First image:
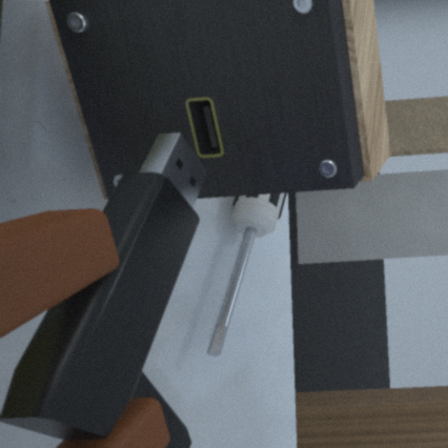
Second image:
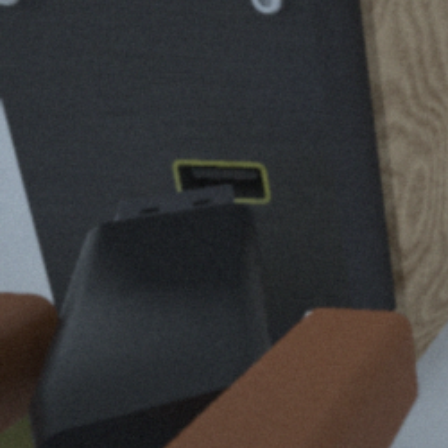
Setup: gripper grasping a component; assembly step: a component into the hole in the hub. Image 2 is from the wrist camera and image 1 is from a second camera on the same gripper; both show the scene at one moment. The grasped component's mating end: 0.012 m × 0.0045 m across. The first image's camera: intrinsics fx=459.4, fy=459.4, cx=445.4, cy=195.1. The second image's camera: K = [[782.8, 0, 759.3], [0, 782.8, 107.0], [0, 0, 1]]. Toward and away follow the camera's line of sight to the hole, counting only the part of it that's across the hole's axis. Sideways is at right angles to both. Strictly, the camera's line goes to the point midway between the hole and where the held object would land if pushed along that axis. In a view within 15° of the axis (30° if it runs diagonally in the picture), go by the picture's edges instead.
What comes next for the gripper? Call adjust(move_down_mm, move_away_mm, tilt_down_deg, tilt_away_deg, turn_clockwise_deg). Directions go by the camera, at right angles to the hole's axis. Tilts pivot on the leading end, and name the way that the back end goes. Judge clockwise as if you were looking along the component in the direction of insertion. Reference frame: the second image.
adjust(-0.3, 4.0, -17, 31, -1)
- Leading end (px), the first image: (184,153)
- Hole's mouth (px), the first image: (205,128)
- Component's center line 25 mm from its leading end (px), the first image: (137,255)
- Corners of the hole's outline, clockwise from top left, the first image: (187,101), (209,99), (221,153), (200,155)
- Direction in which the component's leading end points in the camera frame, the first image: [-0.02, -0.78, 0.62]
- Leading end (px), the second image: (180,207)
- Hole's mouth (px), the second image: (221,181)
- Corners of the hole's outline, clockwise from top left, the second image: (176,163), (261,166), (266,199), (182,196)
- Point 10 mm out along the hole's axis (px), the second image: (172,209)
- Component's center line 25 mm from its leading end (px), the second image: (172,289)
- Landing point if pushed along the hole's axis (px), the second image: (244,171)
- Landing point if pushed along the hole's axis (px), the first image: (215,142)
